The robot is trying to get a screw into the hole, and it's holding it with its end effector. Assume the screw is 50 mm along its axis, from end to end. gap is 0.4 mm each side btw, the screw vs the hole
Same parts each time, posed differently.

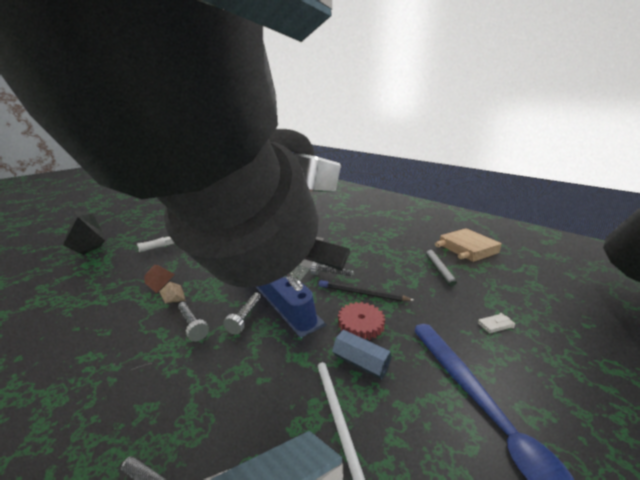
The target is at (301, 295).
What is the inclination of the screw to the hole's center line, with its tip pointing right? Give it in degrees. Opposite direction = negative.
+9.4

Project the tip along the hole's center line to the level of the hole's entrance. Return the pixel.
(300, 296)

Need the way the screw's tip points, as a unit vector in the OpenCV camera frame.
[0.20, 0.50, 0.84]

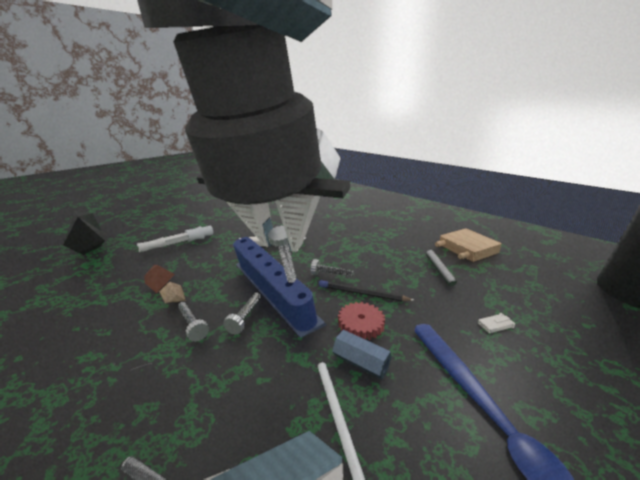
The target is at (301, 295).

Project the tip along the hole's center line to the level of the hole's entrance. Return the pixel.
(297, 302)

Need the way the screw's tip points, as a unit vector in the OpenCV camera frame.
[0.14, 0.80, 0.58]

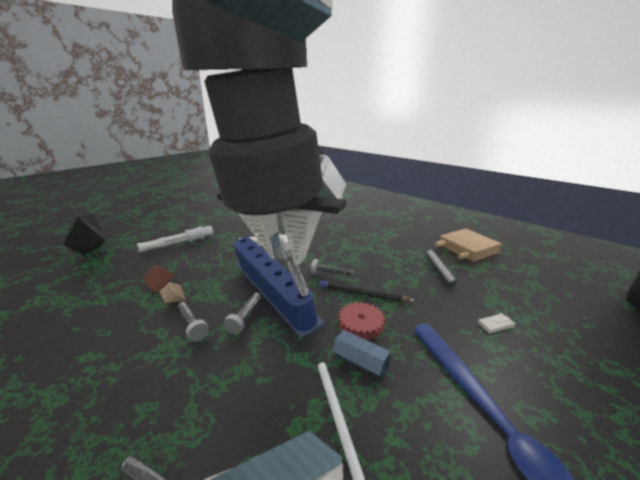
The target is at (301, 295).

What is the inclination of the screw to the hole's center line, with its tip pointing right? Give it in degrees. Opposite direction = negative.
+10.1

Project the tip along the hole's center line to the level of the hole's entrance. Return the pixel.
(306, 296)

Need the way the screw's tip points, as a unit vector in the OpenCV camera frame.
[0.34, 0.86, 0.37]

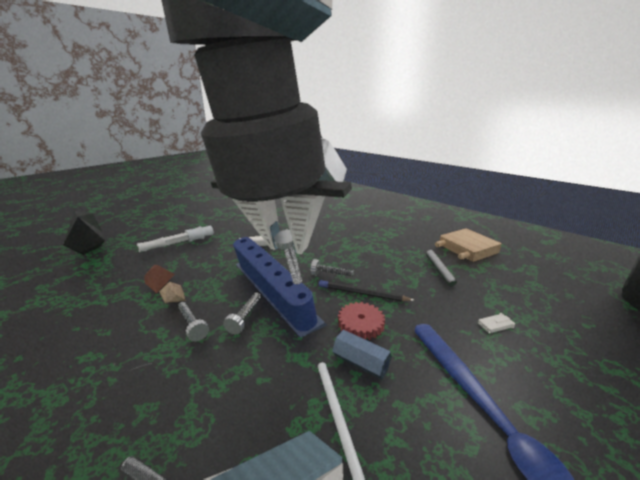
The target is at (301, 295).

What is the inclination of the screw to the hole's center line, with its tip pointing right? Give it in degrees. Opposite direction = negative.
+1.8

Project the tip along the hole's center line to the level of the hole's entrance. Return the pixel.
(301, 296)

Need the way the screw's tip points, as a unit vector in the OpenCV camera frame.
[0.16, 0.81, 0.57]
